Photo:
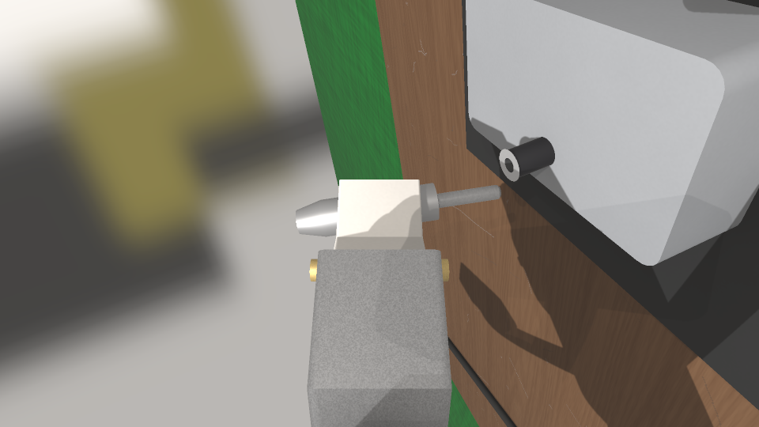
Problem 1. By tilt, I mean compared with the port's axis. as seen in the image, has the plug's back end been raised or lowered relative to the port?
it's been raised.
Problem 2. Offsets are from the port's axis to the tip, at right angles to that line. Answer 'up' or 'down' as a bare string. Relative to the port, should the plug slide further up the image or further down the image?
up
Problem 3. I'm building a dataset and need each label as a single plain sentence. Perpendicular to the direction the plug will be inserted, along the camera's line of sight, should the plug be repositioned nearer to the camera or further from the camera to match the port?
It should be repositioned further from the camera.
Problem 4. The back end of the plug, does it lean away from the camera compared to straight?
Yes
